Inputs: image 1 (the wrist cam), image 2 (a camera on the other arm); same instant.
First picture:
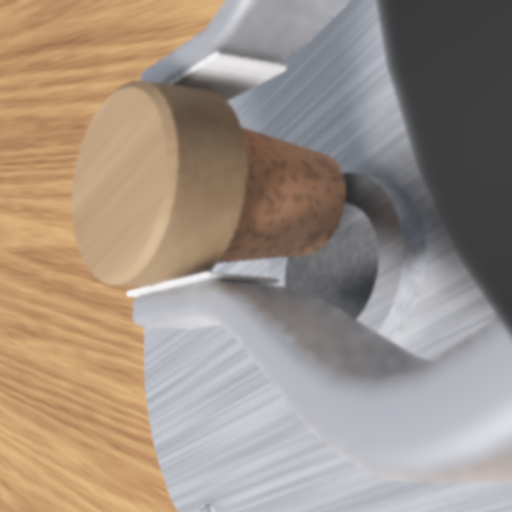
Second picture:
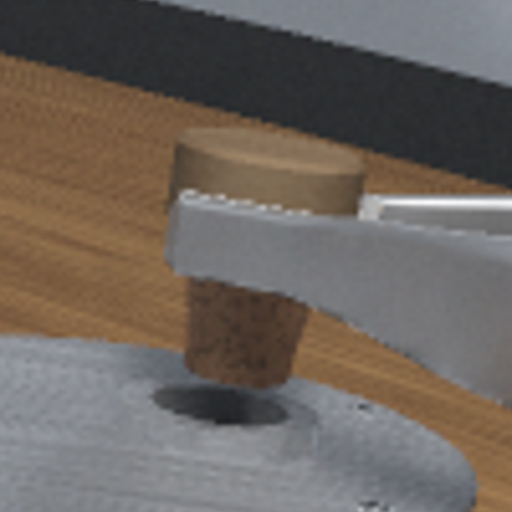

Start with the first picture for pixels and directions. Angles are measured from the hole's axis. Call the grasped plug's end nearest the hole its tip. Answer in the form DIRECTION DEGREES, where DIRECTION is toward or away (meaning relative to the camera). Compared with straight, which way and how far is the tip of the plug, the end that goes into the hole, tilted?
away 2
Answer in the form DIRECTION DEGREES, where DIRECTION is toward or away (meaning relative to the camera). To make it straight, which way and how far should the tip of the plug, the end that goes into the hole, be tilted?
toward 2
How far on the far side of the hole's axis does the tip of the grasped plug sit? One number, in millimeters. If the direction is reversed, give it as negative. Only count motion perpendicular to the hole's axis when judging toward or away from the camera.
4.0
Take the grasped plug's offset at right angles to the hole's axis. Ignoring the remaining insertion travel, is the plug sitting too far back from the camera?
Yes.
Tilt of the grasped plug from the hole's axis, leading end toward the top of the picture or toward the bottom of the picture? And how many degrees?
up, 1 deg
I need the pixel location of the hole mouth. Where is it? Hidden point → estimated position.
(328, 270)
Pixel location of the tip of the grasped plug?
(308, 204)
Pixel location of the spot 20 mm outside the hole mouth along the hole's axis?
(218, 260)
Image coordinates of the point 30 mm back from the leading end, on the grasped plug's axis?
(140, 187)
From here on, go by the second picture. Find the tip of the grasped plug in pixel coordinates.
(236, 372)
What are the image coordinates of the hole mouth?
(220, 405)
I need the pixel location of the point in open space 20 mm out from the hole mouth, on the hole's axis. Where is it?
(240, 269)
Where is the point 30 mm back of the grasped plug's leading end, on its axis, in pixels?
(268, 173)
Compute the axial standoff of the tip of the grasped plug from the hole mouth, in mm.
2.7 mm
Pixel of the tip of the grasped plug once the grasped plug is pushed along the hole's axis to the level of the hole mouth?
(233, 389)
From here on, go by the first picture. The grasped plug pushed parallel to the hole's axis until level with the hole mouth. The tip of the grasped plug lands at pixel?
(323, 206)
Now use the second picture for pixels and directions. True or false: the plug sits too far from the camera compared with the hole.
True
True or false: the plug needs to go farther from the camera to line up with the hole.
False
